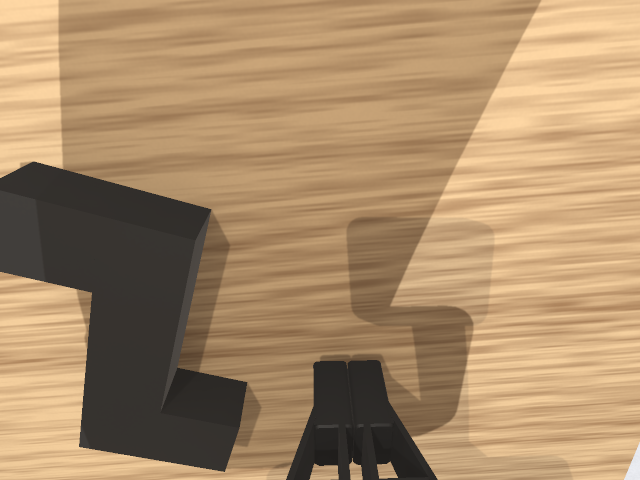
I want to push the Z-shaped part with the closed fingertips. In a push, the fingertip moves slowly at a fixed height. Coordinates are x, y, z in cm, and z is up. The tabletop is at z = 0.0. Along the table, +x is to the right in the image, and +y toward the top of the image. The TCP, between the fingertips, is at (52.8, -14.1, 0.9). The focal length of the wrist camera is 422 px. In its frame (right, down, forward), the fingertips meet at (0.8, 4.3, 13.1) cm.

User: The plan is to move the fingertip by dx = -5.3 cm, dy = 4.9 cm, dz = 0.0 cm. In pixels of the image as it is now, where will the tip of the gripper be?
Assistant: (144, 241)

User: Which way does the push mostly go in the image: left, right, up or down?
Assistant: left

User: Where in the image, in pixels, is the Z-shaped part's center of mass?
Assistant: (141, 335)

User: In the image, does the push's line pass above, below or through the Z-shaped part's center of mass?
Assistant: Above it

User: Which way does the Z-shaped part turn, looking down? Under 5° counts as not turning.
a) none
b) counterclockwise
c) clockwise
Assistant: b
